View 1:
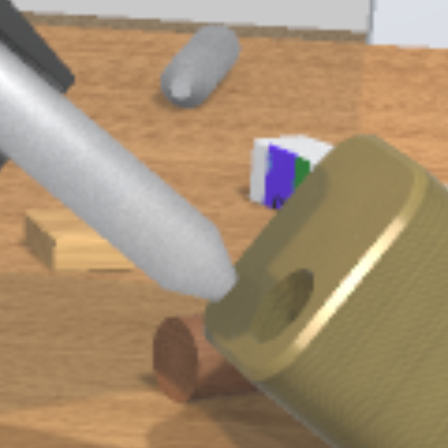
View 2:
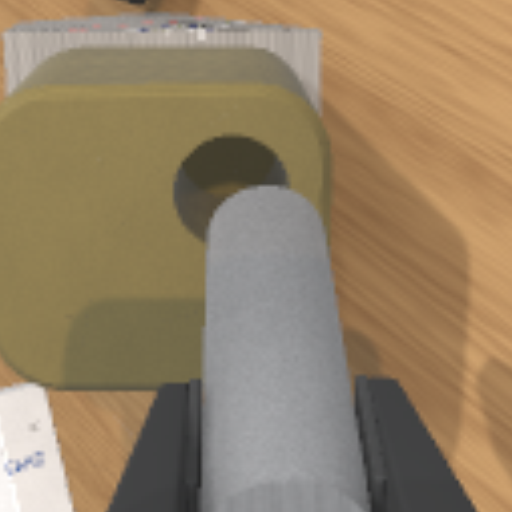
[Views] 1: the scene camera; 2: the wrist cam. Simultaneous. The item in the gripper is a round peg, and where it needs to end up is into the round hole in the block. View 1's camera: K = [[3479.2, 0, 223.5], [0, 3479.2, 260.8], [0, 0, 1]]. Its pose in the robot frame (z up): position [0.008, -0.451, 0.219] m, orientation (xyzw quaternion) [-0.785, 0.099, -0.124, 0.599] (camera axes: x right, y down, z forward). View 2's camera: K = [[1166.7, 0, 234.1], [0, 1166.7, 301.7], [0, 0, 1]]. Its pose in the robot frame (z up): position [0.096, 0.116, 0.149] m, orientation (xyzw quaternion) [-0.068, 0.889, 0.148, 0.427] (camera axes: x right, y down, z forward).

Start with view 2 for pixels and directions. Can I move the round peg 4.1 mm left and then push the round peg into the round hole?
No. Swing the round peg's tail end 12° toward the top of the picture, pivoting on its tip. Then make that move, and slide it straight in.
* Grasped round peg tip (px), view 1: (226, 288)
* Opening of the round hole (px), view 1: (282, 305)
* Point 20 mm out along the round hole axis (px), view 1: (208, 245)
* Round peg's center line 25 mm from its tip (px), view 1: (128, 204)
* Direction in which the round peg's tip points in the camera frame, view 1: [0.74, 0.64, 0.21]
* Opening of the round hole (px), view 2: (232, 193)
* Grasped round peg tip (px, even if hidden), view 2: (264, 208)
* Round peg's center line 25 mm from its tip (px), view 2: (270, 300)
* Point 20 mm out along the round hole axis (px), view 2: (235, 228)
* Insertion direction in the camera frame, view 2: [-0.03, -0.32, 0.95]
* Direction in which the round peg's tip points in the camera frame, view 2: [-0.01, -0.51, 0.86]
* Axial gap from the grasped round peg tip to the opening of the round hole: 11.6 mm
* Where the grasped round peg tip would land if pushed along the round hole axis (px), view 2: (260, 189)
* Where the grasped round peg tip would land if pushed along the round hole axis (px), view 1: (269, 323)
